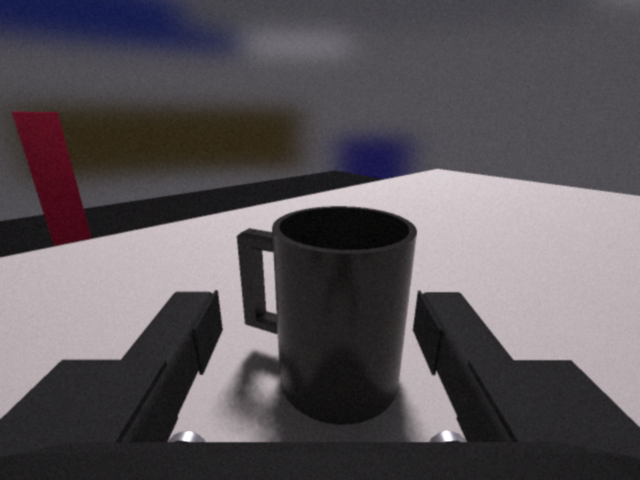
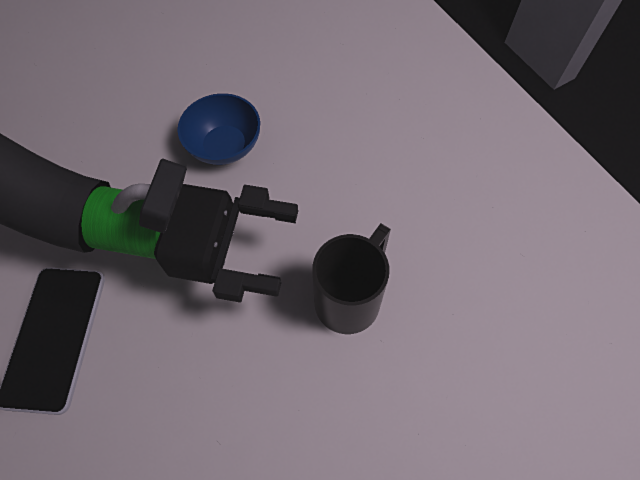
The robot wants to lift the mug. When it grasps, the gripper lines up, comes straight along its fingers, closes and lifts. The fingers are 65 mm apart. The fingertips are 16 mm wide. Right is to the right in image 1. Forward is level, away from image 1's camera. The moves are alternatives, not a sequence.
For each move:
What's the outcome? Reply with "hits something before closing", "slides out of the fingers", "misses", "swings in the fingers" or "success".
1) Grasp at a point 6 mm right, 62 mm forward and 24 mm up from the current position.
misses
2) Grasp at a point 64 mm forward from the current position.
hits something before closing
